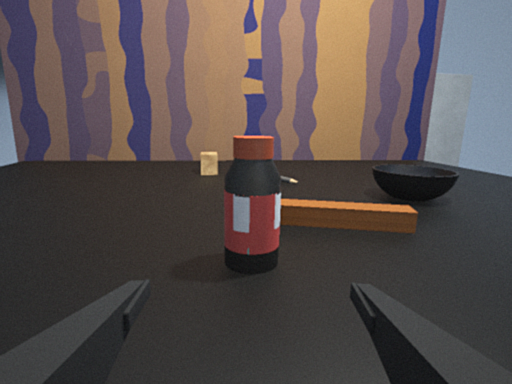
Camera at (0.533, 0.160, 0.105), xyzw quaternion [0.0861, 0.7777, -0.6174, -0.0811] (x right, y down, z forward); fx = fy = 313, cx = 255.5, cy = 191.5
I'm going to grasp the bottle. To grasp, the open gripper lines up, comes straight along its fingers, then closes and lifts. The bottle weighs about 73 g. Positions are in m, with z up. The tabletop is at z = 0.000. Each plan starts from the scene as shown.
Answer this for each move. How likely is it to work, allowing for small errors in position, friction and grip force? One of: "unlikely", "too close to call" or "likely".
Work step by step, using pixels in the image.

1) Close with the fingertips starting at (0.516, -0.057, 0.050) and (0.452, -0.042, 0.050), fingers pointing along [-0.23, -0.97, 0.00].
Open fingertips: (205, 197) and (298, 199)
Their height above the table: 0.050 m
Way in: clear.
The fingers overlap it by 0.016 m from their tips.
Width at the pads: 0.038 m
Once gripped, the pads press on it about 10° from head-on.
Weight: about 73 g
Center of mass: (252, 208)
The pads can hold that.
Answer: likely

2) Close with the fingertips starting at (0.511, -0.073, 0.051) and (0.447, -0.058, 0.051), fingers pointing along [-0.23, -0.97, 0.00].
Open fingertips: (210, 192) and (297, 193)
Their height above the table: 0.051 m
Way in: clear.
The fingers overlap it by 0.033 m from their tips.
Width at the pads: 0.039 m
Once gripped, the pads press on it head-on.
Weight: about 73 g
Center of mass: (252, 208)
The pads can hold that.
Answer: likely

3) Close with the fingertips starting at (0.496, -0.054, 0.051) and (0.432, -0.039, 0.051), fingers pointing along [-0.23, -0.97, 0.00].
Open fingertips: (234, 196) and (327, 197)
Their height above the table: 0.051 m
Way in: a finger hits the bottle at (233, 203).
Answer: unlikely

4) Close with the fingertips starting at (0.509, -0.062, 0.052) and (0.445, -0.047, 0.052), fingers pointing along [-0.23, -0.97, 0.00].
Open fingertips: (215, 193) and (305, 195)
Their height above the table: 0.052 m
Way in: clear.
The fingers overlap it by 0.023 m from their tips.
Width at the pads: 0.040 m
Once gripped, the pads press on it head-on.
Weight: about 73 g
Center of mass: (252, 208)
The pads can hold that.
Answer: likely
